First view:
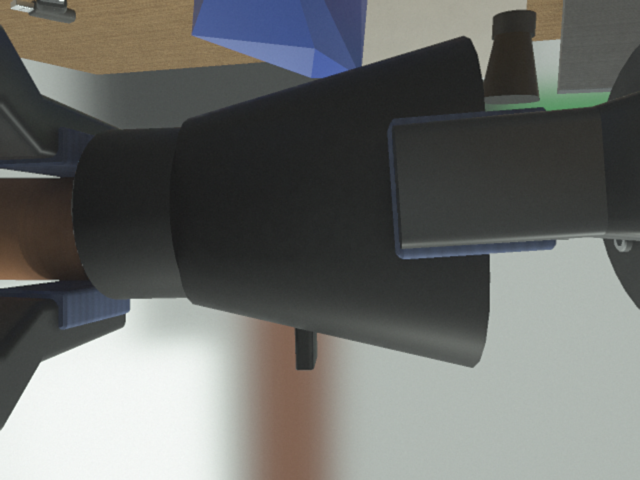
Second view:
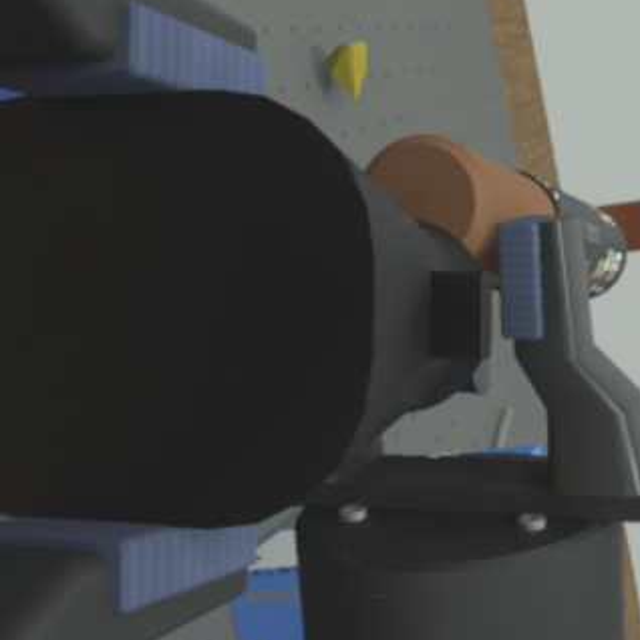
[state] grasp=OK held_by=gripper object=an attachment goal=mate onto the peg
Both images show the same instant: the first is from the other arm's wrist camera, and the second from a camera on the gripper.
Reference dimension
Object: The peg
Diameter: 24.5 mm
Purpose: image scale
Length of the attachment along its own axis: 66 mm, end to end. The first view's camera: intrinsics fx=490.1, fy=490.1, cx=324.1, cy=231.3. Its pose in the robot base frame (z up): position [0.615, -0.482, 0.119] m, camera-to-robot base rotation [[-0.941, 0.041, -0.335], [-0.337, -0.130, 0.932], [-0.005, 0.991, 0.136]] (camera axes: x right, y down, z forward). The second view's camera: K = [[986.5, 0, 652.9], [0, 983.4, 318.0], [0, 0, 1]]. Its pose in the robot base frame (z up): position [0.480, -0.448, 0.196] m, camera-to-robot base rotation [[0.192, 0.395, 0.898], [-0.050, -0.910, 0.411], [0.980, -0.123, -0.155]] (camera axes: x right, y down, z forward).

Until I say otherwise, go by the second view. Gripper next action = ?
Shift the attachment 19 mm up in the image. Then push it straight on.
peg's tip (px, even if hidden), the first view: (154, 228)
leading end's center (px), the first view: (118, 215)
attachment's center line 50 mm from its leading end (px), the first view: (373, 207)
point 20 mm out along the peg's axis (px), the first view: (238, 228)
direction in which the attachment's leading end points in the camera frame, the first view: [-1.00, 0.03, 0.06]
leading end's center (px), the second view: (399, 315)
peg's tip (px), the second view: (417, 204)
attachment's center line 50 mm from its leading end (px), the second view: (209, 310)
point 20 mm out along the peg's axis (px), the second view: (362, 187)
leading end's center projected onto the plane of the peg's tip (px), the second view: (401, 315)
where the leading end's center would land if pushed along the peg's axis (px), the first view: (115, 215)

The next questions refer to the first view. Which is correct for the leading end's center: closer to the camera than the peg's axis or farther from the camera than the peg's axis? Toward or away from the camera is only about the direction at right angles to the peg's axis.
closer

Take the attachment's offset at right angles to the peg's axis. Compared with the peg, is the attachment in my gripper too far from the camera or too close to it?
It's too close to the camera.
